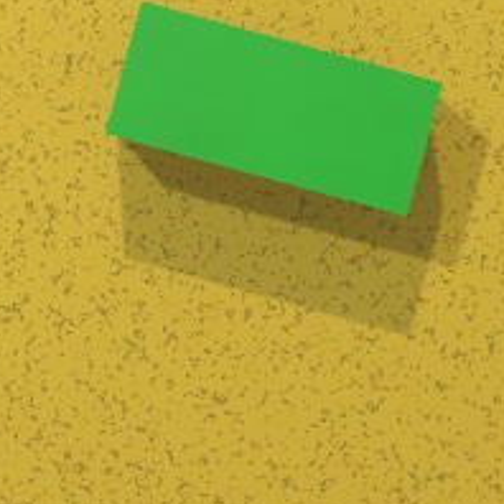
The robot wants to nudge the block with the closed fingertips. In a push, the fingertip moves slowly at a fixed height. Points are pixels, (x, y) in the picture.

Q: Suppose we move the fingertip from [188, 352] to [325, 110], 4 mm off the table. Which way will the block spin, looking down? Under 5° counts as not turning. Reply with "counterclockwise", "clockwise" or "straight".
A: counterclockwise
